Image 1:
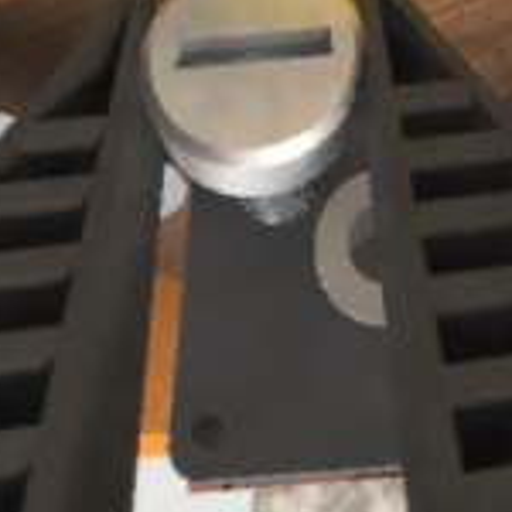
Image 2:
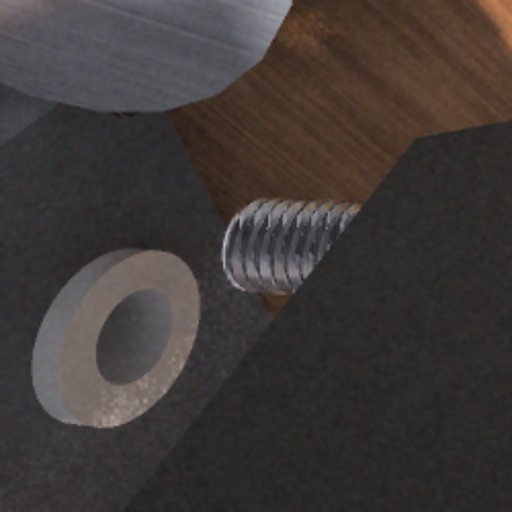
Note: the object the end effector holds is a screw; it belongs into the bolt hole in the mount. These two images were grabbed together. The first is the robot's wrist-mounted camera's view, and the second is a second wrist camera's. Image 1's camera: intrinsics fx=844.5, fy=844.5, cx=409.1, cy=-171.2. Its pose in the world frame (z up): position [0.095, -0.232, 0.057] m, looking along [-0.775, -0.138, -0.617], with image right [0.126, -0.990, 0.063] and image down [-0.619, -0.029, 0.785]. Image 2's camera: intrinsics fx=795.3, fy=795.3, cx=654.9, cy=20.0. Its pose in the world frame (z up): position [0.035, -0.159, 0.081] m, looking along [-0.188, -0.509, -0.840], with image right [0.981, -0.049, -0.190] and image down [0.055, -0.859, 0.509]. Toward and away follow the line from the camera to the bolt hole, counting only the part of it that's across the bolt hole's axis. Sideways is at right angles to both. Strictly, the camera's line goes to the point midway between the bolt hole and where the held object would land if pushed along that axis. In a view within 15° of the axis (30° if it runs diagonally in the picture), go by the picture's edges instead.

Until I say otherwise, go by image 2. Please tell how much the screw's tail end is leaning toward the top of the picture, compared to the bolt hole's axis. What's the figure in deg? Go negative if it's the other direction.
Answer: 0
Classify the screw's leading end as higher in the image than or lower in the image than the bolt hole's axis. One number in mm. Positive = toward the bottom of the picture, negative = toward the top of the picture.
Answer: -12.9
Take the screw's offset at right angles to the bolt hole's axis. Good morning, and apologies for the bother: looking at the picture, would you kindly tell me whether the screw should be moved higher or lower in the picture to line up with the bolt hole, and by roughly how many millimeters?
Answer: Lower, by 12.9 mm
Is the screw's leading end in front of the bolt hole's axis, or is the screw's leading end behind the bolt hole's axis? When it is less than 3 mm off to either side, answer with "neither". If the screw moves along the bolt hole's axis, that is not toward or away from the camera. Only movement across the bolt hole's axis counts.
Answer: in front
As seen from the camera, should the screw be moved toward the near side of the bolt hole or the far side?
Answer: far
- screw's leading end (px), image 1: [277, 180]
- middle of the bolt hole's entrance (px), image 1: [385, 241]
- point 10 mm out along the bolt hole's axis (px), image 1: [388, 226]
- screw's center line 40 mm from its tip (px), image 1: [258, 70]
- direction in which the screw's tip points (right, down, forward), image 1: [-0.07, 0.62, 0.78]
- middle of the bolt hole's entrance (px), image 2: [136, 335]
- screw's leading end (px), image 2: [254, 242]
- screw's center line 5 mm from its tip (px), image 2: [288, 245]
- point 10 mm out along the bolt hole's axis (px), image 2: [197, 342]
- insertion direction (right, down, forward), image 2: [-0.98, -0.01, 0.22]
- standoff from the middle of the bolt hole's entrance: 23.1 mm
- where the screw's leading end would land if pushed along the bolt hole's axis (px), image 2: [103, 230]
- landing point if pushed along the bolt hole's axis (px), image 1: [284, 222]
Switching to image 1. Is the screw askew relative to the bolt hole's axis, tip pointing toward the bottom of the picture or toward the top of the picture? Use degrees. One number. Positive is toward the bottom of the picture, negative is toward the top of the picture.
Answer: 0
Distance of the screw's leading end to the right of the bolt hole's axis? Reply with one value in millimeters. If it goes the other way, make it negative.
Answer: -16.7
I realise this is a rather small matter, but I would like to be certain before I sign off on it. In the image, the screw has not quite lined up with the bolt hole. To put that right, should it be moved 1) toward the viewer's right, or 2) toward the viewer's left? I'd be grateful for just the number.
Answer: 1
